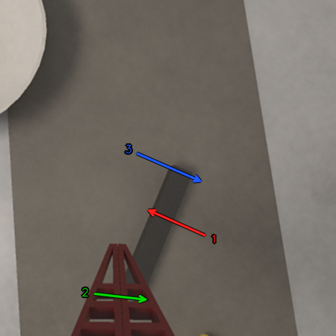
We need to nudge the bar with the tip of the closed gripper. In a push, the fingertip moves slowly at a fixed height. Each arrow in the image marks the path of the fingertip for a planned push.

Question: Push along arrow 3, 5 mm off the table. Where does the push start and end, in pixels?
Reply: From (137, 153) to (200, 180)

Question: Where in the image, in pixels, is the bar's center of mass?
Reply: (155, 230)

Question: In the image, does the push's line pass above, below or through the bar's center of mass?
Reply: Above it

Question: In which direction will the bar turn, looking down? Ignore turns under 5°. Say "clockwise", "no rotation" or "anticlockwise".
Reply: clockwise
